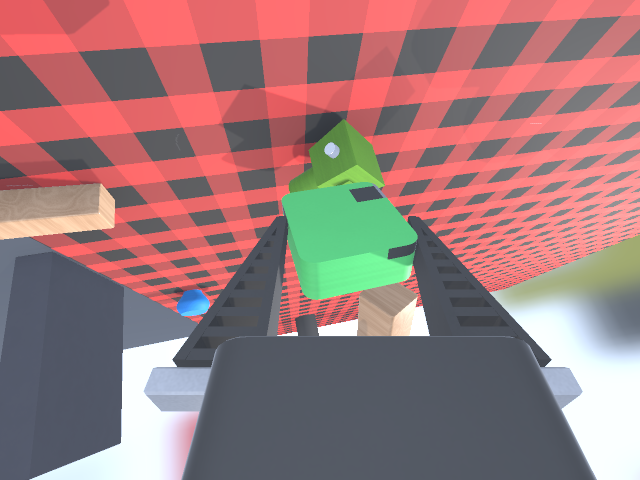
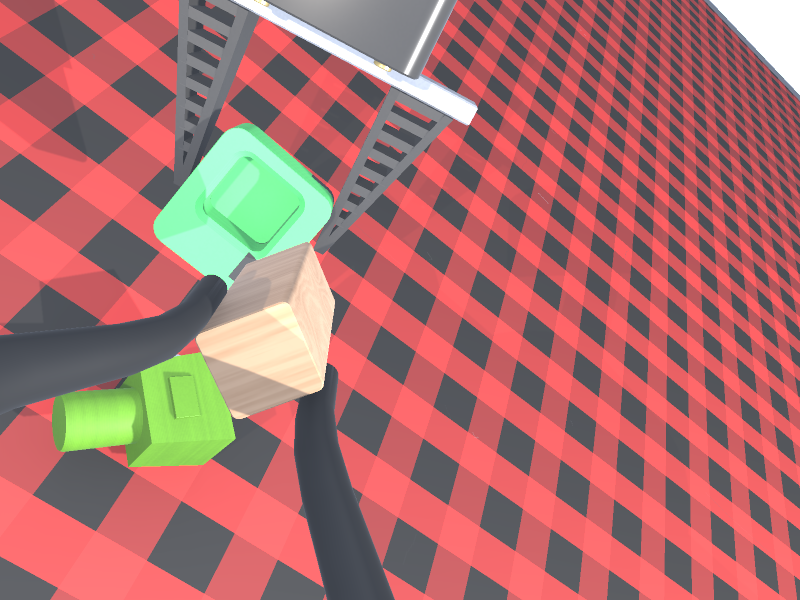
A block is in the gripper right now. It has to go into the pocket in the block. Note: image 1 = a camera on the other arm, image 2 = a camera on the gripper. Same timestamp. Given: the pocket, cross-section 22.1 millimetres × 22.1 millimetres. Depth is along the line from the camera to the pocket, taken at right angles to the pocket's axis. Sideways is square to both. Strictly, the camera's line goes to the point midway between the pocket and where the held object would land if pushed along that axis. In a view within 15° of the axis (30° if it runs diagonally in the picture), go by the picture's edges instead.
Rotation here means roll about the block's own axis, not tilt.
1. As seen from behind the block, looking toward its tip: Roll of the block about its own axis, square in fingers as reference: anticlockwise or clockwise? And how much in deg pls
28° clockwise

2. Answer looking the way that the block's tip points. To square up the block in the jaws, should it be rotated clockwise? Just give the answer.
No

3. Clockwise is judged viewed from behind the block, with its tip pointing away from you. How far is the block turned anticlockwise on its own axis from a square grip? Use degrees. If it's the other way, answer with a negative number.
-28
